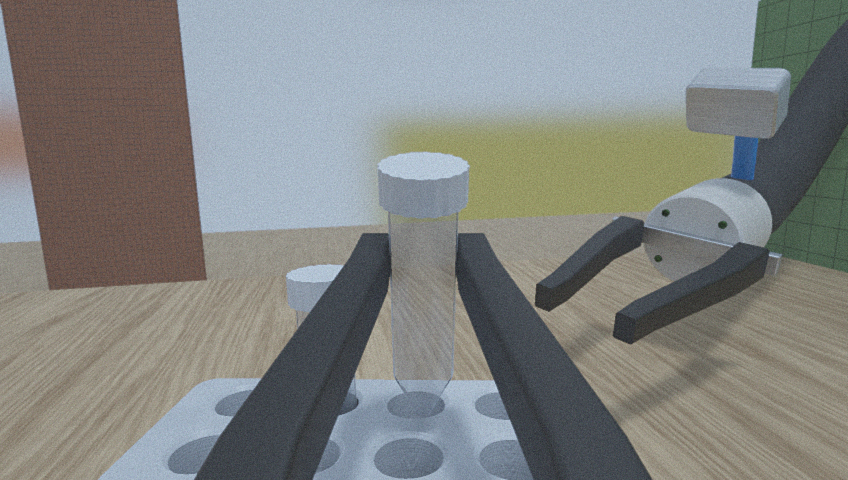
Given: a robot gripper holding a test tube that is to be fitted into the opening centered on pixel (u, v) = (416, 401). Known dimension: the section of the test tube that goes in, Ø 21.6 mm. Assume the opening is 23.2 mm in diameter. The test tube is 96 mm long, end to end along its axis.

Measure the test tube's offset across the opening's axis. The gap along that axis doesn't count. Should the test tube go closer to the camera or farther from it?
Farther

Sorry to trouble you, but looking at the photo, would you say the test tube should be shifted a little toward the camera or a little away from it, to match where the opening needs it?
away

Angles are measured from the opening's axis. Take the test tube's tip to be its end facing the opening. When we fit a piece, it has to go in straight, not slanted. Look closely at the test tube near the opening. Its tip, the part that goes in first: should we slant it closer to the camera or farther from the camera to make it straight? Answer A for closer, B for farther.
A

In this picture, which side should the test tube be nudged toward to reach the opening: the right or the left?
It should be nudged toward the left.

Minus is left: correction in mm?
-2.7 mm
